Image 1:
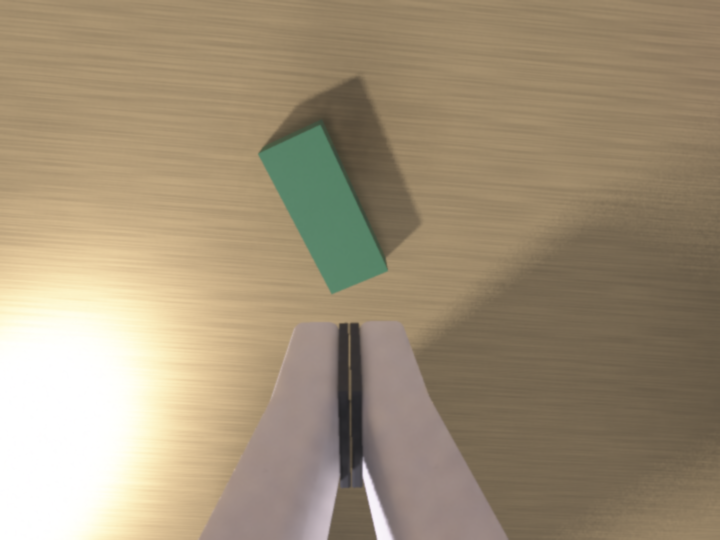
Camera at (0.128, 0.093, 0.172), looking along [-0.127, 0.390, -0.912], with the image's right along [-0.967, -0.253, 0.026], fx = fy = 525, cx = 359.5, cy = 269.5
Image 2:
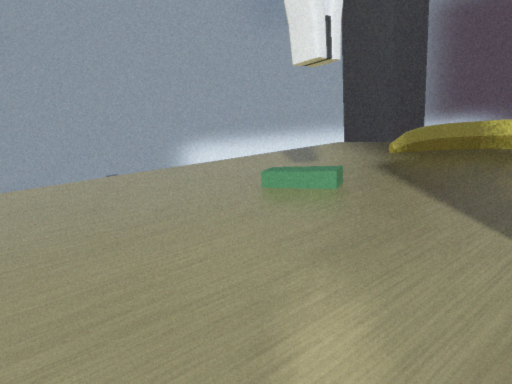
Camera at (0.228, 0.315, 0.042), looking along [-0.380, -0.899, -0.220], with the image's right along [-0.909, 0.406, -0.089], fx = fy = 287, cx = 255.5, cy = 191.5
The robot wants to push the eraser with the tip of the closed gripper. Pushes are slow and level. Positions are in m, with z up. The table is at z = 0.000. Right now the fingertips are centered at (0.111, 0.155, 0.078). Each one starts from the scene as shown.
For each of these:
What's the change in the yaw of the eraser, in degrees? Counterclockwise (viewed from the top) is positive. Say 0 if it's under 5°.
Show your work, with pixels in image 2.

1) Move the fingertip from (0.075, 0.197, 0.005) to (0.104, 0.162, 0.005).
Center of mass: (301, 176)
Path: (413, 176) to (336, 176)
Looking along the push, its line passes 0.004 m right of the center of mass.
That leaves almost no lever to turn it.
Answer: 0

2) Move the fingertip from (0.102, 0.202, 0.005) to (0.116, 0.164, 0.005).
Center of mass: (301, 176)
Path: (387, 185) to (323, 180)
Looking along the push, its line passes 0.002 m left of the center of mass.
That leaves almost no lever to turn it.
Answer: 0

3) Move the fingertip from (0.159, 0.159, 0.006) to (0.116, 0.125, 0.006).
Center of mass: (301, 176)
Path: (260, 187) to (291, 171)
Looking along the push, its line passes 0.013 m left of the center of mass.
Pushing on the left turns it clockwise.
Answer: -62
